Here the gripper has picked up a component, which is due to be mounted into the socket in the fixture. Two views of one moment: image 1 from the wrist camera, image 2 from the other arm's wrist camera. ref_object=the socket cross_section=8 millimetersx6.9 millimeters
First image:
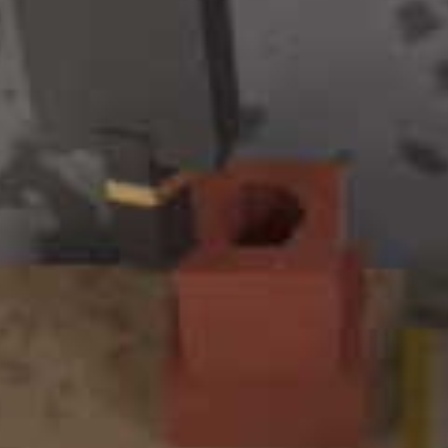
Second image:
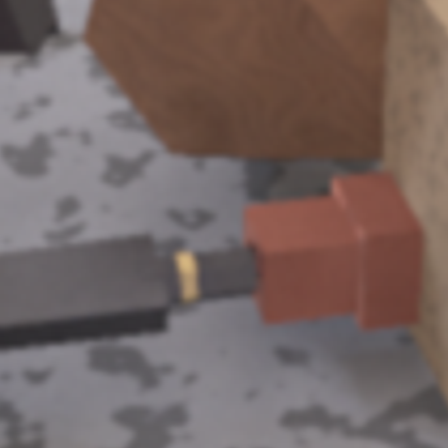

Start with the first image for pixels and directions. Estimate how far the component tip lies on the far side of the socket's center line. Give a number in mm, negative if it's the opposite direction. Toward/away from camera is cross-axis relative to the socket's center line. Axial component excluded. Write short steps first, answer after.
The first image: leading end at (155, 241), socket at (260, 214)
The second image: leading end at (252, 270), socket at (253, 265)
Let g be the gap along the axis, d the offset away from the first image's camera, and s the offset to the right in the first image
s ≈ -8.8 mm
In the first image it looks -1.4 mm out along the axis: 0.64 g + 0.77 d + 0.04 s = -1.4
In the second image it looks 0.2 mm out along the axis: 0.98 g + 0.08 d + 0.17 s = 0.2
Solving: g = 2.0 mm, d = -3.0 mm
Answer: -3.0
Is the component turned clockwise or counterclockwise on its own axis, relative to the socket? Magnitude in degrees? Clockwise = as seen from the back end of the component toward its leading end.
13° clockwise
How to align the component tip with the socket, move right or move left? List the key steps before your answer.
Leading end at (155, 241), socket at (260, 214)
Gap along the axis ≈ 2.0 mm
Pushed straight in, it lands at (157, 256)
Its miss has a component of 106.7 px left
Scale that way ≈ 12.06 px/mm
Offset = 106.7 / 12.06 = 8.8 mm
Answer: Right
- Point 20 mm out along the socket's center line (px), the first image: (247, 47)
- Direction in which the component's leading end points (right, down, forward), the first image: [-0.01, 0.71, 0.70]
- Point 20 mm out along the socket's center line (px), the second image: (119, 282)
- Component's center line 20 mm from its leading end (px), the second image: (113, 287)
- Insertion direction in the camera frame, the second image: [0.97, -0.11, 0.22]
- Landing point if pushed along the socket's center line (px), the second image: (266, 268)
